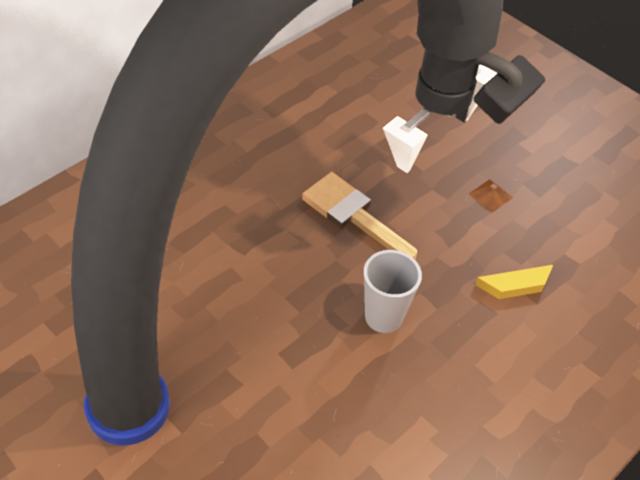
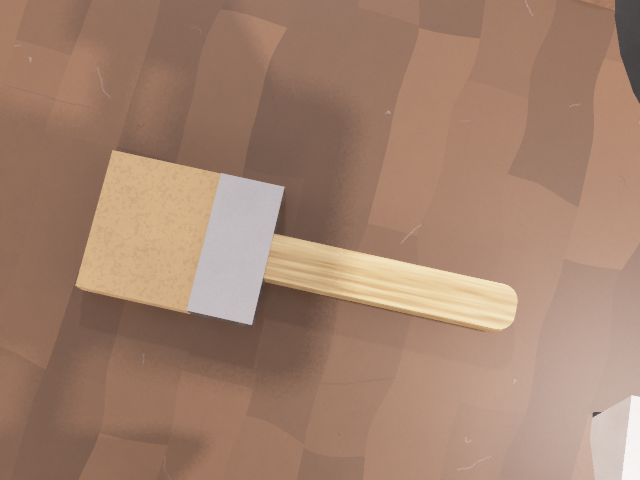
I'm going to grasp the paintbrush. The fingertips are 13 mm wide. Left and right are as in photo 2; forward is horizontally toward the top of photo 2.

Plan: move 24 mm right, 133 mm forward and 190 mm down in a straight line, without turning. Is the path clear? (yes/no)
yes
